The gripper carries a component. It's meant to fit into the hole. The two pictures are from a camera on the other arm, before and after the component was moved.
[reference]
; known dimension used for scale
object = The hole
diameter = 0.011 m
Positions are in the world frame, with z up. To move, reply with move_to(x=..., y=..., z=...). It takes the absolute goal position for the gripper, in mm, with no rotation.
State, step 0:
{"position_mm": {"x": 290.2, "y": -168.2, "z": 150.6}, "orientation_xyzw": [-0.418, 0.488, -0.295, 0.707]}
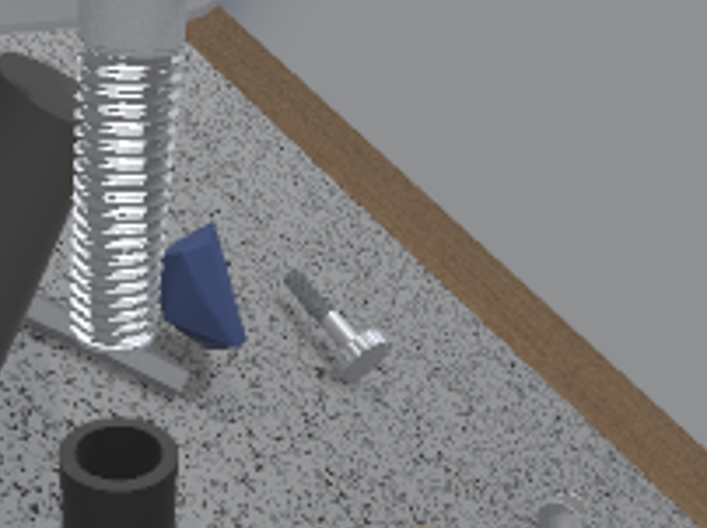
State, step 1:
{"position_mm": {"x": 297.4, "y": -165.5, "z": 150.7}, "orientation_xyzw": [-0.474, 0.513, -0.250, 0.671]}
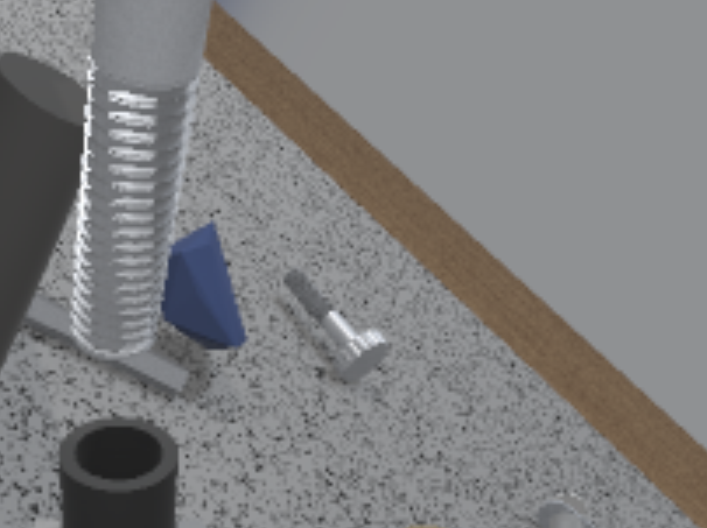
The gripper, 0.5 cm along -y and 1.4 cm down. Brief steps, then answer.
Now at {"x": 297.4, "y": -165.5, "z": 150.7}
Move by {"x": 0.0, "y": -5.0, "z": -14.0}
x: 297.4 + 0.0 = 297.4
y: -165.5 - 5.0 = -170.5
z: 150.7 - 14.0 = 136.7
Final answer: move_to(x=297.4, y=-170.5, z=136.7)
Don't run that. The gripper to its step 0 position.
move_to(x=290.2, y=-168.2, z=150.6)
